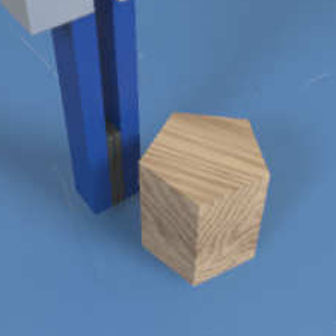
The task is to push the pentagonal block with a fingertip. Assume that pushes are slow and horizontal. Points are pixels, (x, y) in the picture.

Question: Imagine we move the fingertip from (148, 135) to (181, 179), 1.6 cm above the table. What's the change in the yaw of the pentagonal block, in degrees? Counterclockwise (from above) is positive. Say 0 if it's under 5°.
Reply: 0

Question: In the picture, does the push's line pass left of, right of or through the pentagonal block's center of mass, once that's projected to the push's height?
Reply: Through it

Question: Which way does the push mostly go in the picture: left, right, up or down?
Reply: down
